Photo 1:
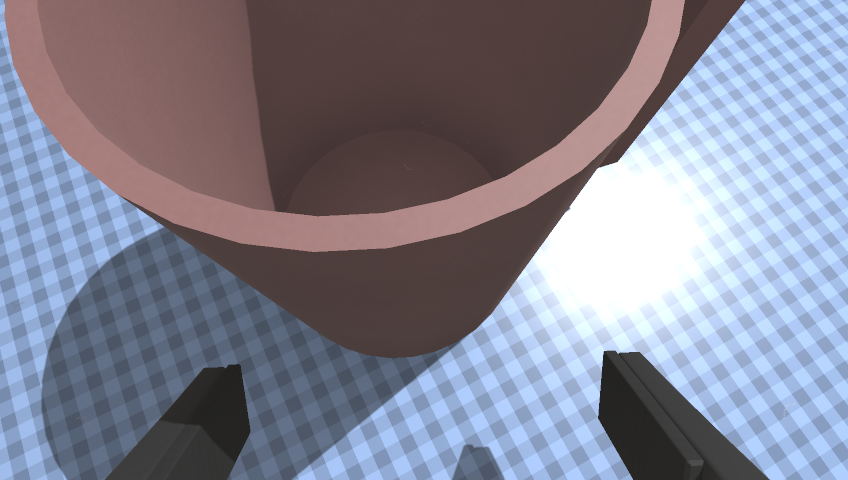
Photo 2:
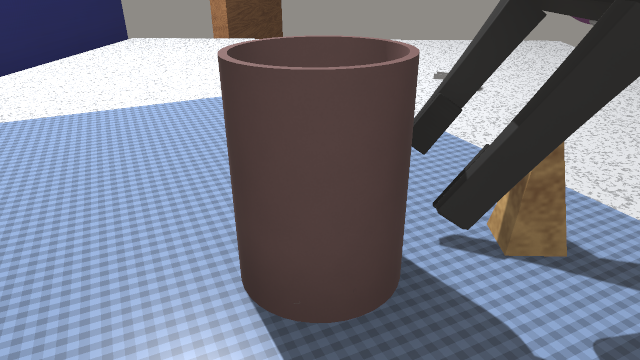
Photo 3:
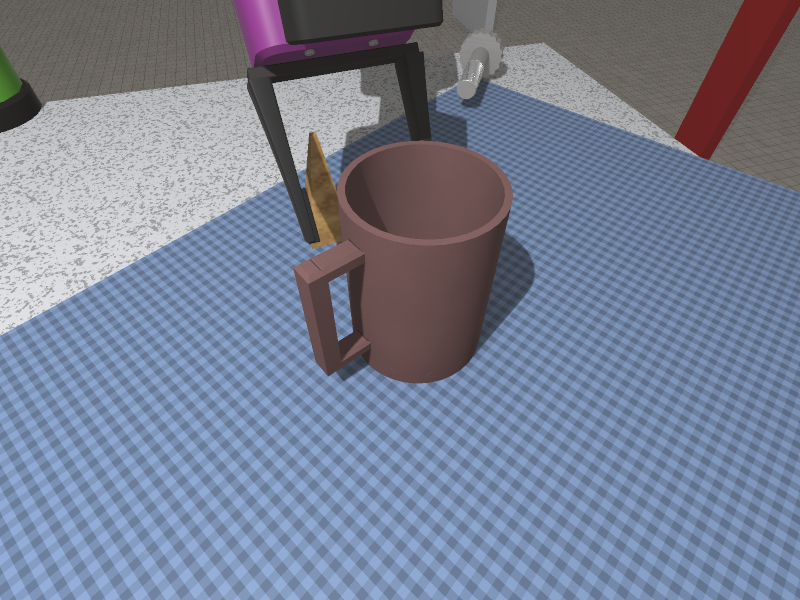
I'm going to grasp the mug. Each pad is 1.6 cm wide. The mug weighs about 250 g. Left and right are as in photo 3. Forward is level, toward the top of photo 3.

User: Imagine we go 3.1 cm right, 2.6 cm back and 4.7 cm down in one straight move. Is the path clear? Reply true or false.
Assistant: false
